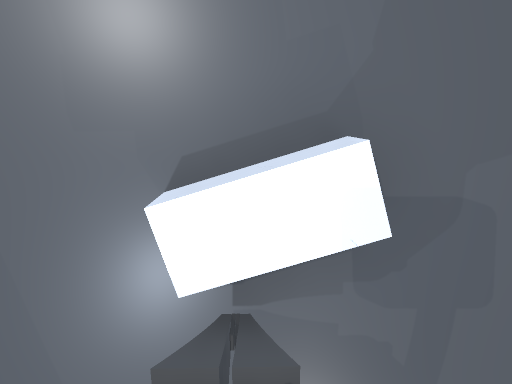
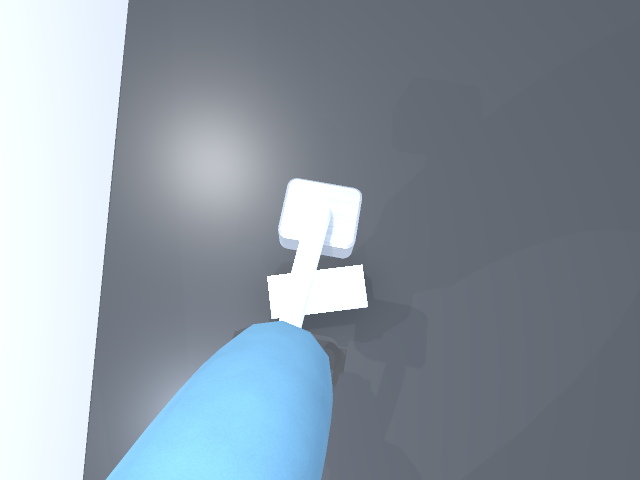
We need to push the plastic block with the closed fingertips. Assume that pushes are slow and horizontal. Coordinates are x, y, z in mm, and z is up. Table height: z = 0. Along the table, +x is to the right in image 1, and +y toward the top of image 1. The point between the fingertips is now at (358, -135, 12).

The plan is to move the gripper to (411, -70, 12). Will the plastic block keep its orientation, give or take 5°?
No.
